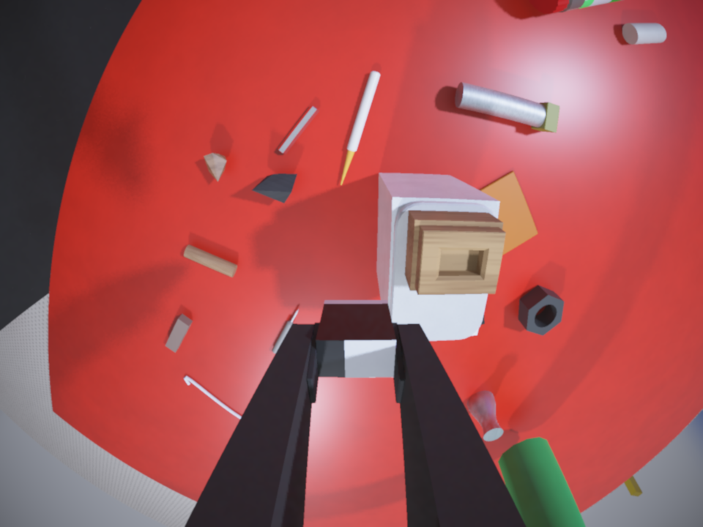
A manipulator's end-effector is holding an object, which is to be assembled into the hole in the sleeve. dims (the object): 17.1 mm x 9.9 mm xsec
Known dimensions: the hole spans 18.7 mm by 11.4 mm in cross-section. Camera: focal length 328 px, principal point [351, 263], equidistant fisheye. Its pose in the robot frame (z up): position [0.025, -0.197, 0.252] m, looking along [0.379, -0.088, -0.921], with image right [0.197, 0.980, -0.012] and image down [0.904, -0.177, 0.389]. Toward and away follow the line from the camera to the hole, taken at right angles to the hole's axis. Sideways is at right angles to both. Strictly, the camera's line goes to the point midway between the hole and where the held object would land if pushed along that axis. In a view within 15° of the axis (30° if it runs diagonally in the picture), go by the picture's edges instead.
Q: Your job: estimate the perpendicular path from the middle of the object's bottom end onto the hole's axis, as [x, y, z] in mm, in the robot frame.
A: [9.7, 42.1, 0.0]

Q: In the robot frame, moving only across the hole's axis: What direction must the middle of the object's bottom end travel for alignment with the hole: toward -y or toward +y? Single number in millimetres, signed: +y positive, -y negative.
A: 42.1

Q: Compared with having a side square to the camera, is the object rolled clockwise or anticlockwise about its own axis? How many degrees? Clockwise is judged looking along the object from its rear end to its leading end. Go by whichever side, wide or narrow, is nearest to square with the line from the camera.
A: 0.2 degrees anticlockwise

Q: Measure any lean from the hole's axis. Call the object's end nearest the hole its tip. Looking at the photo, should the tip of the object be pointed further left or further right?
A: It should be pointed further right.

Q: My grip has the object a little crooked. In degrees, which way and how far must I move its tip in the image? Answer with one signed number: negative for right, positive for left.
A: -2.4°

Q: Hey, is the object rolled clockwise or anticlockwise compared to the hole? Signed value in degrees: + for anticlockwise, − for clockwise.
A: 0.2

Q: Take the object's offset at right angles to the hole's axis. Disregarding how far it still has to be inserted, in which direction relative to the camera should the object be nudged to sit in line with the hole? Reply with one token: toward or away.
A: away

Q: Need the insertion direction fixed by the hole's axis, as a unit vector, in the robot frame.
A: [0.00, 0.00, -1.00]

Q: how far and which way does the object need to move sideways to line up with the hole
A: 39.0 mm right

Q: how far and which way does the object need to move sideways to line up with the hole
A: 39.0 mm right

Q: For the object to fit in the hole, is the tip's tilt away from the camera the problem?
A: Yes

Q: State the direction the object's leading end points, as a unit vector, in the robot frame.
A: [0.10, -0.02, -0.99]
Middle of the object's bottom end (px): [356, 316]
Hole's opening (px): [462, 264]
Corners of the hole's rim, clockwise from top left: [442, 251], [485, 251], [481, 277], [439, 277]
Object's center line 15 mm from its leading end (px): [355, 343]
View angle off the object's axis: 26.0 degrees
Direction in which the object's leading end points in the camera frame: [0.01, -0.29, 0.96]
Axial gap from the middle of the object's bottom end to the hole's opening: 40.3 mm
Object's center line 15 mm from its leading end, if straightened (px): [356, 349]
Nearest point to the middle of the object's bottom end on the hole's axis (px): [499, 317]
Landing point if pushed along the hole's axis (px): [356, 261]
